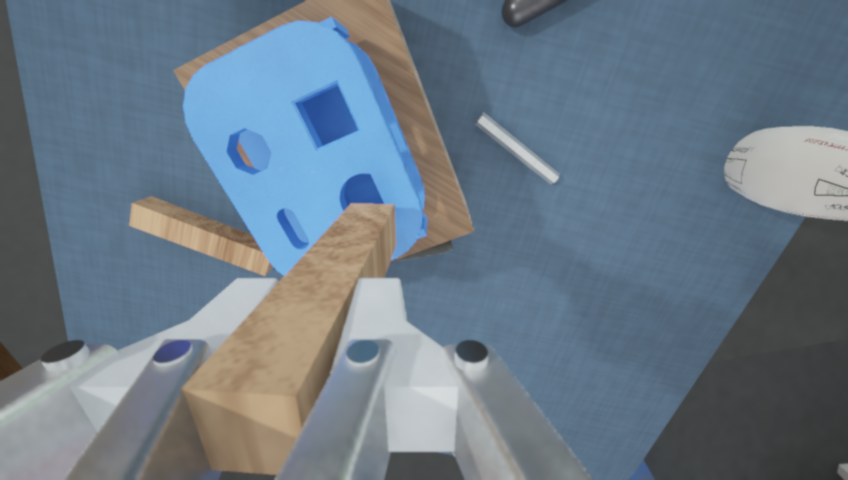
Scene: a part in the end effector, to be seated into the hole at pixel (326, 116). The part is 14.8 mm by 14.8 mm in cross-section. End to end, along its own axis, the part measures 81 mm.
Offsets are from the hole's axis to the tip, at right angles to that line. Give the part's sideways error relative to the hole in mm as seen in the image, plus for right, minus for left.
+14.9 mm
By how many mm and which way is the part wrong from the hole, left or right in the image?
14.9 mm right
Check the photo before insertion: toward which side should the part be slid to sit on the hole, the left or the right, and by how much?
The left, 14.9 mm
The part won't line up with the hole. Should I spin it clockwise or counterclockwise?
Spin it 22° counterclockwise.
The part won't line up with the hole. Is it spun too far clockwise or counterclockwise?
It's spun 22° too far clockwise.
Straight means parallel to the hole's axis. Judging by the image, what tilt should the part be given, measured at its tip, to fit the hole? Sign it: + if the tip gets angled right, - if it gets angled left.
-2°
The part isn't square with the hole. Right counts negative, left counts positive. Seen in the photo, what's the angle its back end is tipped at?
2°
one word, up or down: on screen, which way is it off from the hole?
down
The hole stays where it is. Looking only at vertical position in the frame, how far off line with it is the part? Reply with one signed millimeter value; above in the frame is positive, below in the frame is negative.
-34.5 mm
